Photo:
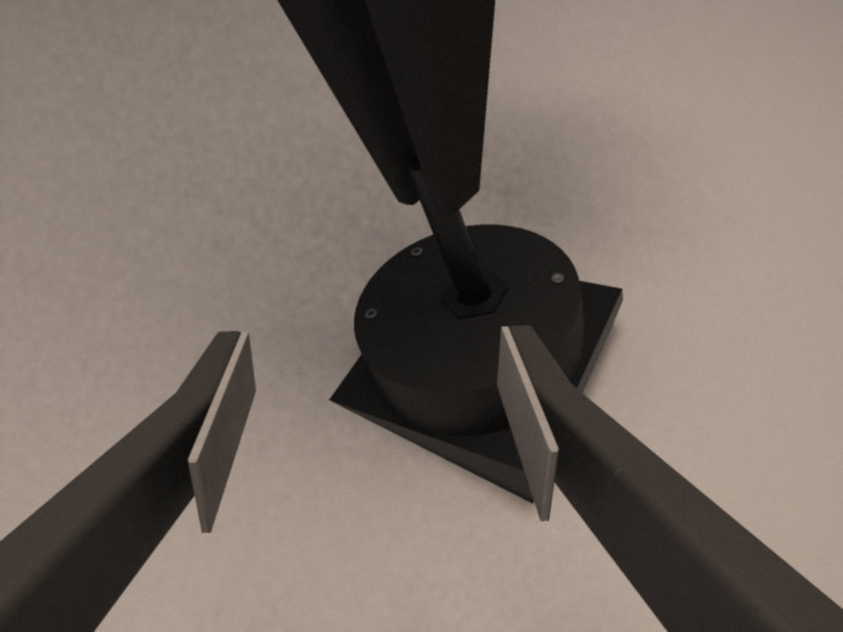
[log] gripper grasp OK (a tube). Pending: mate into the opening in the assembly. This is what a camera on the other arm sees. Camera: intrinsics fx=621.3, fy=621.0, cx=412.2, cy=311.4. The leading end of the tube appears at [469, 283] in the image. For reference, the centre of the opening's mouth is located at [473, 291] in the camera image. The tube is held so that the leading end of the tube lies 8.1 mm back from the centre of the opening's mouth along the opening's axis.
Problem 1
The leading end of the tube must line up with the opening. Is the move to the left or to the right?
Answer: Right

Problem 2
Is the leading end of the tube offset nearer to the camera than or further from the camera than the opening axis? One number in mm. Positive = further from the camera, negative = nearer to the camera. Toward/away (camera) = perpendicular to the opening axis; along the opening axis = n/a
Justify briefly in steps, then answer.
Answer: Leading end at [469, 283], opening at [473, 291]
Gap along the axis ≈ 8.1 mm
Pushed straight in, it lands at [473, 298]
Its miss has a component of 6.2 px nearer to the camera
Scale that way ≈ 1.82 px/mm
Offset = 6.2 / 1.82 = 3.4 mm
=> -3.4

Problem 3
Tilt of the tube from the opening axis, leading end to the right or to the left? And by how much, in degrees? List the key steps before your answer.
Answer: Leading end at [469, 283]
30 mm back along its center line: [447, 225]
If it were straight, that would be at [452, 220]
The difference has a component of 5.7 px to the left
At about 2.98 px/mm, that's 5.7 / 2.98 = 1.9 mm
Its back end leans asin(1.9 / 30) = 4° that way, so its leading end points to the right
=> Right, 4°

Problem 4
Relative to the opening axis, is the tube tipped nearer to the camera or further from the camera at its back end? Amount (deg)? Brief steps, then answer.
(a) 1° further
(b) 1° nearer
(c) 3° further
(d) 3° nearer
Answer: If it were straight, the tube would be seen about 47° from end-on
It's seen about 44° from end-on
Its back end leans 47 - 44 = 3° nearer to the camera, so its leading end points further from the camera
=> d

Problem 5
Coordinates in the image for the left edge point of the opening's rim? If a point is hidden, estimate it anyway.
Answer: [457, 295]

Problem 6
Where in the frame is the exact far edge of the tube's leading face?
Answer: [466, 272]

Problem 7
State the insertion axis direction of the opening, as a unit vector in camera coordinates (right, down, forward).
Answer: [0.25, 0.68, 0.69]

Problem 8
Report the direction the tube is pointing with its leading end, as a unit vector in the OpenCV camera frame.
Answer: [0.31, 0.61, 0.73]

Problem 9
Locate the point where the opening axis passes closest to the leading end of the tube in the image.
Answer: [469, 276]

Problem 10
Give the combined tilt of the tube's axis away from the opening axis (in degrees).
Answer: 5°
